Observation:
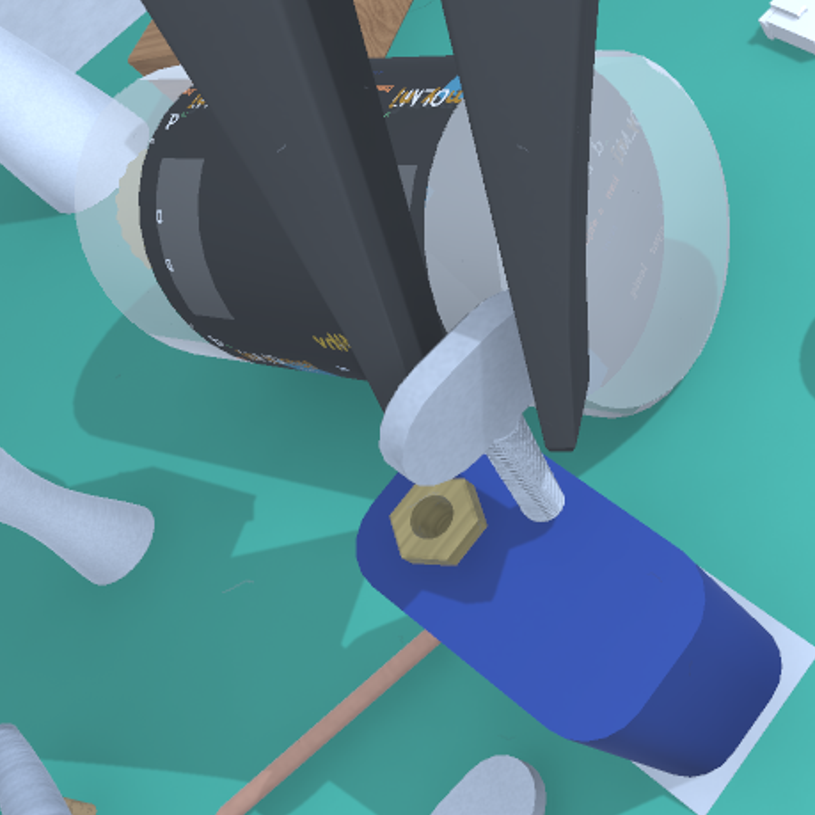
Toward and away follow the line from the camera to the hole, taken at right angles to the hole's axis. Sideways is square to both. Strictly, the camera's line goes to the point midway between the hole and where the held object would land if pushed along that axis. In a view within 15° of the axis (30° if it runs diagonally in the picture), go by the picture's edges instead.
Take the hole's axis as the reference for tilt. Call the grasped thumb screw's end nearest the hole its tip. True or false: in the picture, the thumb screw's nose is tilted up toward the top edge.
False
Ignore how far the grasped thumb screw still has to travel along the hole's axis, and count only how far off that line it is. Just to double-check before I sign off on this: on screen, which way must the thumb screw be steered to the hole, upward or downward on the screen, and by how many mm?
Downward, 10.1 mm
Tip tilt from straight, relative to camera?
8° away from the camera.
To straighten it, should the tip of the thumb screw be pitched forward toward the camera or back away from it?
The tip should be pitched forward toward the camera.
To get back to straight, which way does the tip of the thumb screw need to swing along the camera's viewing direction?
Toward the camera
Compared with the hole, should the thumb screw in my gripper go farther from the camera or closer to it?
It should go farther from the camera.
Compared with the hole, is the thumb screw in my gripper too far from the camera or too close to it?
It's too close to the camera.
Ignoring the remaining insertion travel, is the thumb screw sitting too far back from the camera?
No.
